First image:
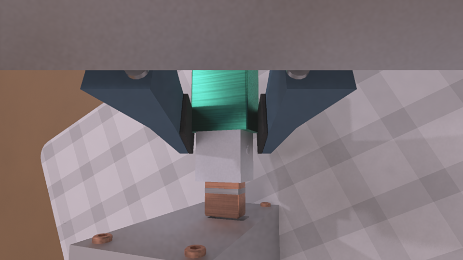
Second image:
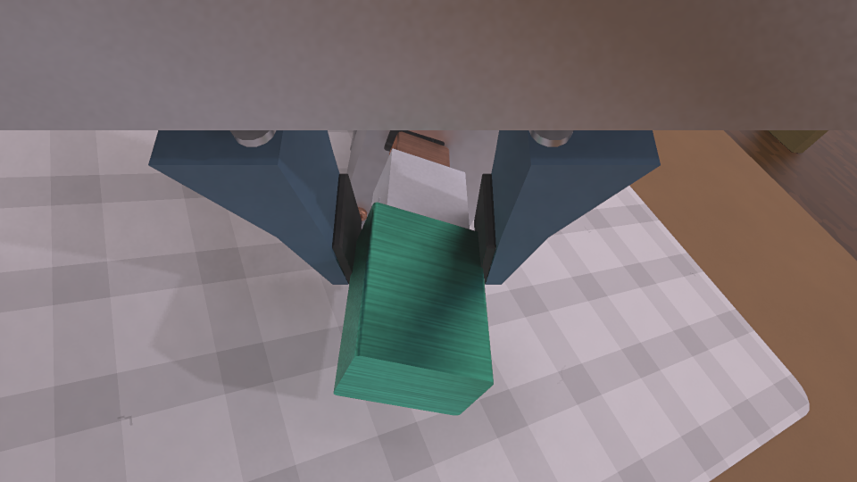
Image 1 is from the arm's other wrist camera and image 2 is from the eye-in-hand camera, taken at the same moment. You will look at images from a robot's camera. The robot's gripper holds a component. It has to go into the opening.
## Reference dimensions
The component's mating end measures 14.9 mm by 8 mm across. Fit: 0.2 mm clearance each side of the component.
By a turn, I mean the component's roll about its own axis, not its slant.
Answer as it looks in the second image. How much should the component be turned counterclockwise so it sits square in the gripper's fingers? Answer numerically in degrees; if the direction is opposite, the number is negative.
22
